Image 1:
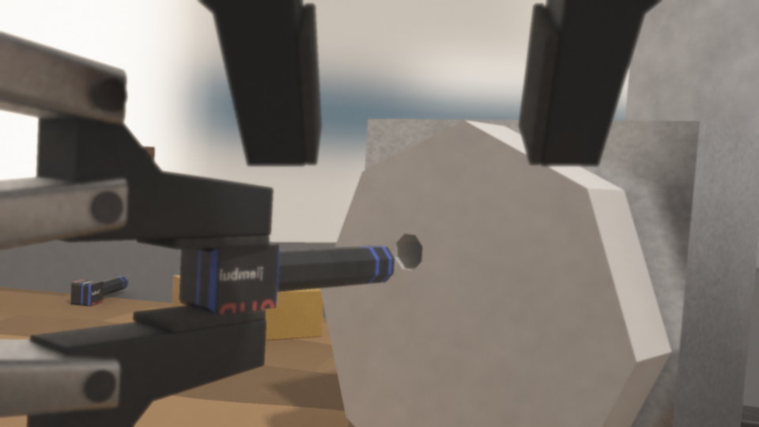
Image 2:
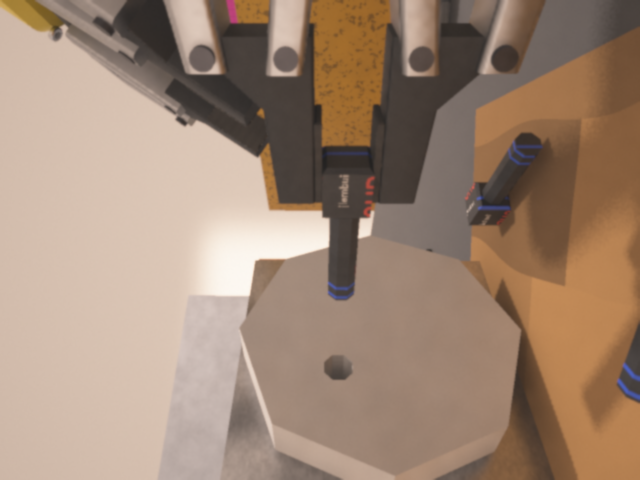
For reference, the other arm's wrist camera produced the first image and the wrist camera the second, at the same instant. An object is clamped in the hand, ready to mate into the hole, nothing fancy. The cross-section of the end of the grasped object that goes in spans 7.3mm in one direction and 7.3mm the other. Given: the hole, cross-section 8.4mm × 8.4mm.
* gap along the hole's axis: 20.8 mm
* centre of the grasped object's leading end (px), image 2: [340, 290]
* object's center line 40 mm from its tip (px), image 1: [215, 274]

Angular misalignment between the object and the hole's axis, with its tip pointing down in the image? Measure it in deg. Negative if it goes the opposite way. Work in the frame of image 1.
0
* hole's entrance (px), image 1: [408, 252]
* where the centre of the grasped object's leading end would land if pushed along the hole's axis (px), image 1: [445, 259]
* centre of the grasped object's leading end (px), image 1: [381, 263]

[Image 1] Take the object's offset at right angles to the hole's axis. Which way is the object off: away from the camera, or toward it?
toward

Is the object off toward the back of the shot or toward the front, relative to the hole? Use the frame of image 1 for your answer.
Toward the front

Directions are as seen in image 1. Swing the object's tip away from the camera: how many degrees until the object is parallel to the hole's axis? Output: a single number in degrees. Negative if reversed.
+1
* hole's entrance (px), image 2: [338, 367]
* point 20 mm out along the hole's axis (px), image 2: [340, 324]
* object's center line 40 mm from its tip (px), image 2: [346, 172]
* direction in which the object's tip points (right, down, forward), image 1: [0.70, 0.00, 0.71]
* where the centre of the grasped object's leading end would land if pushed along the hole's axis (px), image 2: [338, 335]

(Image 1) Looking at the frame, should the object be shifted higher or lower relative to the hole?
Higher

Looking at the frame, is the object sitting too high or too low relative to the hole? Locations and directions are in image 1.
Too low

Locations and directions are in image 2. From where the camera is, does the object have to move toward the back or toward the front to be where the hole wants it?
front
